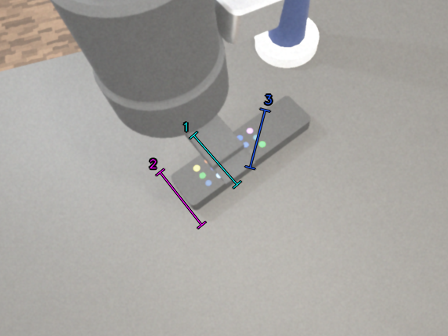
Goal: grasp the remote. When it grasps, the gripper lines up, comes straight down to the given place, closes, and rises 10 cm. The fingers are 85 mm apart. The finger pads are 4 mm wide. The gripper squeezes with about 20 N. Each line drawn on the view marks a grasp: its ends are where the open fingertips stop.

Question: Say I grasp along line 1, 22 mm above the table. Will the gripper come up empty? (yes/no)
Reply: yes
